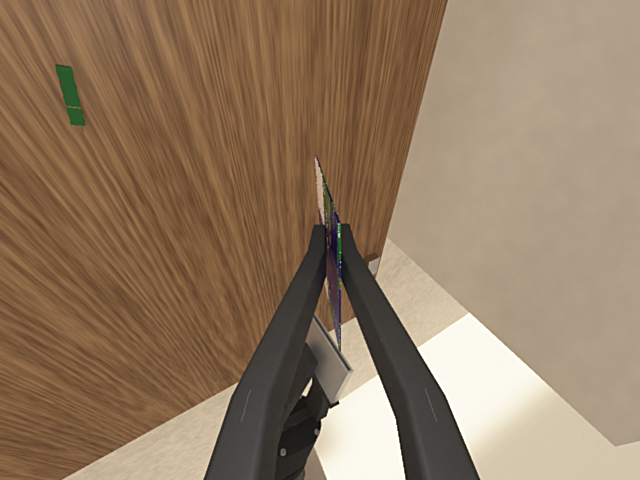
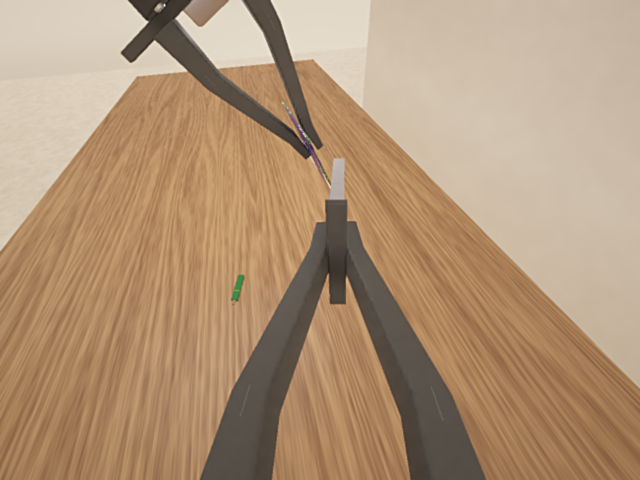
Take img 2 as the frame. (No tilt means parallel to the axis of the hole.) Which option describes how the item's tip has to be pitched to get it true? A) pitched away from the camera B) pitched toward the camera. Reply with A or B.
A

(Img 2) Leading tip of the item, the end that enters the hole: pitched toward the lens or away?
Toward the lens

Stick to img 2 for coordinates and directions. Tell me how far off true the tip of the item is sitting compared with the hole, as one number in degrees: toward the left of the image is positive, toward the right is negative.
-20°

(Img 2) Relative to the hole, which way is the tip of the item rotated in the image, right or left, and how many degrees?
Right, 20 degrees

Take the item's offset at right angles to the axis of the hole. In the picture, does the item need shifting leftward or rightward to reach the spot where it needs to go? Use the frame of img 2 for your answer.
It needs shifting rightward.

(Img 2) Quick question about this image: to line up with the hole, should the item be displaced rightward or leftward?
It should be displaced rightward.

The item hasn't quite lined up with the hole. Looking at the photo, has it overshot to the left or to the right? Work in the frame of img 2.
It has overshot to the left.

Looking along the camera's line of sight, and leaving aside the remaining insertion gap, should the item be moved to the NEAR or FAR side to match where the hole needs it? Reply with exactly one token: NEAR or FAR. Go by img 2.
FAR
